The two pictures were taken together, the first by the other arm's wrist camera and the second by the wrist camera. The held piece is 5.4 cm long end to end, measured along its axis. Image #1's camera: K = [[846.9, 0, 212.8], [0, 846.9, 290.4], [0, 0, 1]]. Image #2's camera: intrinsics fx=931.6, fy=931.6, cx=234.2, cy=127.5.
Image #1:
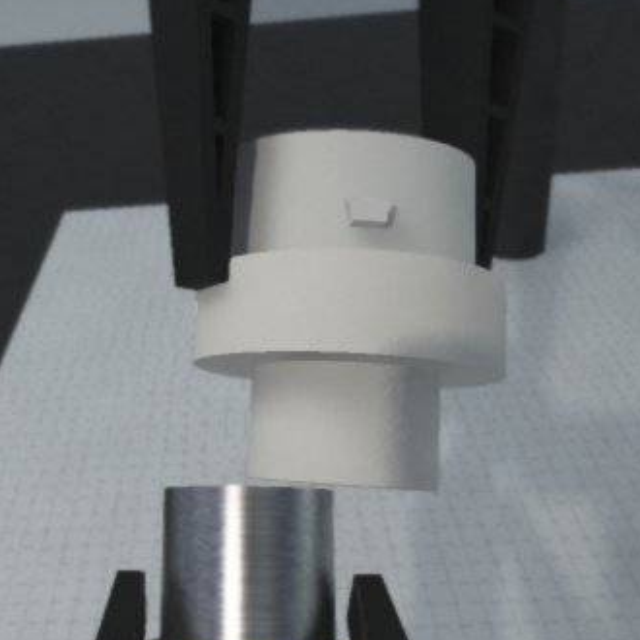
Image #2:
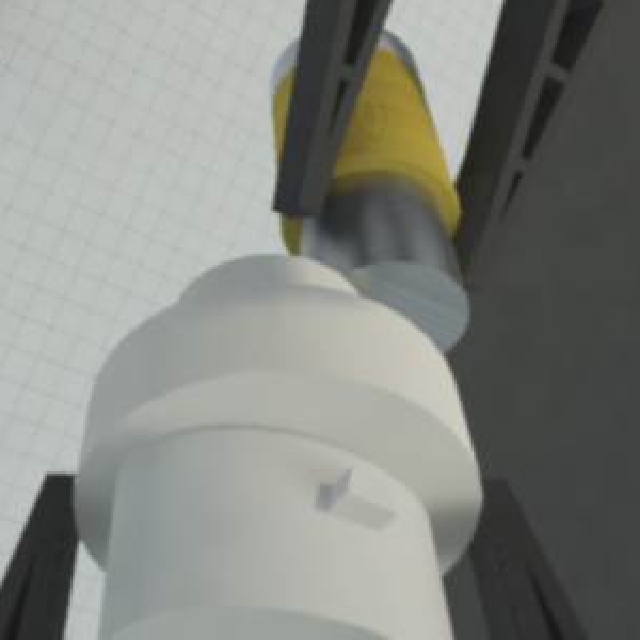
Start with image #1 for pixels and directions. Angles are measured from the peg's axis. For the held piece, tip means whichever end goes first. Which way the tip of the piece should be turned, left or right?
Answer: It should be turned to the right.
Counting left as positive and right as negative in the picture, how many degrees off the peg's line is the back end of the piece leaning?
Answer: -3°
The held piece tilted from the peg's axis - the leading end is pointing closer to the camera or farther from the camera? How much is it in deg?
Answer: Farther, 3°
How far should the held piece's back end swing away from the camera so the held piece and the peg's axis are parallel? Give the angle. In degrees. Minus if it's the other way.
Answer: +3
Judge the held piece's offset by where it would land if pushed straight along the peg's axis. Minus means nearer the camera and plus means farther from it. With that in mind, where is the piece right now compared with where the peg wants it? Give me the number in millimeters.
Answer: +11.7 mm
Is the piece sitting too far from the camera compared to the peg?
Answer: Yes
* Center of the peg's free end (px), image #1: [248, 489]
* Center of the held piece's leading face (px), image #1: [341, 484]
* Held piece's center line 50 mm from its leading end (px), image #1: [350, 188]
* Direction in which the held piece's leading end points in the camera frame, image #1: [-0.06, 0.98, -0.20]
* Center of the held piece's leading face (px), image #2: [268, 329]
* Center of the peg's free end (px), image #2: [387, 320]
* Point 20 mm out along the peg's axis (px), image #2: [407, 430]
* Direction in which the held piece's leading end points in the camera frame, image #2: [0.00, -0.52, 0.85]
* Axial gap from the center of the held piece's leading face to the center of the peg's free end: 0.0014 m
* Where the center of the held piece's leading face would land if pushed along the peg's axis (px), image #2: [268, 323]
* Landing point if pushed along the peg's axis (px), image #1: [341, 493]
